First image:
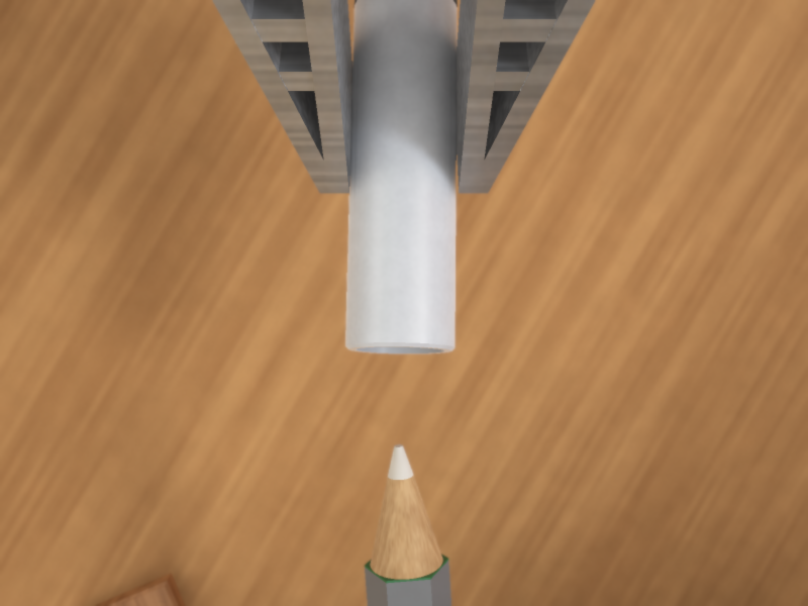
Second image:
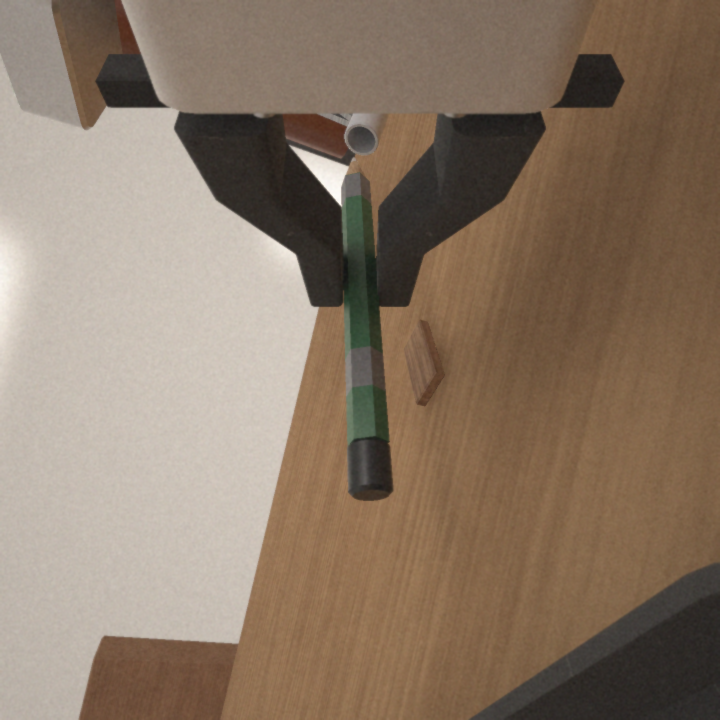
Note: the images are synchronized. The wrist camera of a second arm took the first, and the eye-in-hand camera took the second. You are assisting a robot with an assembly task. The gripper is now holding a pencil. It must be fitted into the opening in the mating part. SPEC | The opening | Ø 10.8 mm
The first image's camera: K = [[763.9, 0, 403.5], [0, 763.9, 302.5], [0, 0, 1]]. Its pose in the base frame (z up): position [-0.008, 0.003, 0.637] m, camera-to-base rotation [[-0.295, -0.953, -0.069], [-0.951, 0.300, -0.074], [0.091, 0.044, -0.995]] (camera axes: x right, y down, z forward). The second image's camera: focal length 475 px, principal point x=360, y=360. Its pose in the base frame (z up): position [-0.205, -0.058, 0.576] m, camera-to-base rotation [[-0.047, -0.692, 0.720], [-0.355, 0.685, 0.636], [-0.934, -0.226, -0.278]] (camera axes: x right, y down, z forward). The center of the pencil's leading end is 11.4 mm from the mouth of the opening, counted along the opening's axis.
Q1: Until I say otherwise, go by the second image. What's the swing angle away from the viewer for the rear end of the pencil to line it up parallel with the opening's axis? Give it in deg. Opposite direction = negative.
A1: 6
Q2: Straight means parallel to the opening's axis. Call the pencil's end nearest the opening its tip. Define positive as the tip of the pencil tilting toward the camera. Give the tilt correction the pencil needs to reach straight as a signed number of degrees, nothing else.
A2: 6
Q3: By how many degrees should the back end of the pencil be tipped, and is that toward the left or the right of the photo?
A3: 15°, toward the left.
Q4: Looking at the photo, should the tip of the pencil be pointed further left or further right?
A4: It should be pointed further right.
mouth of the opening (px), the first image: x=400, y=350
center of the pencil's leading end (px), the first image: x=398, y=445
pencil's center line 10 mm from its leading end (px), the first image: x=404, y=525
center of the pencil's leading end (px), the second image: x=353, y=158
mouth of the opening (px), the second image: x=361, y=140
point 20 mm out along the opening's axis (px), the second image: x=348, y=173
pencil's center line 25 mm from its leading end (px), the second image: x=356, y=204
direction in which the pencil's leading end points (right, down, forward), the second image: [-0.04, -0.84, 0.53]
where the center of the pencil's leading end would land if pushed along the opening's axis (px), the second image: x=361, y=140
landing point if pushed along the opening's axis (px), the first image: x=400, y=350
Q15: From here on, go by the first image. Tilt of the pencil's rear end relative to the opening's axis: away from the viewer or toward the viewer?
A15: away
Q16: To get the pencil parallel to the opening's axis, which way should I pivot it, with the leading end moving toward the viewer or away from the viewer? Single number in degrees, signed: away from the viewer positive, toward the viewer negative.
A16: 15
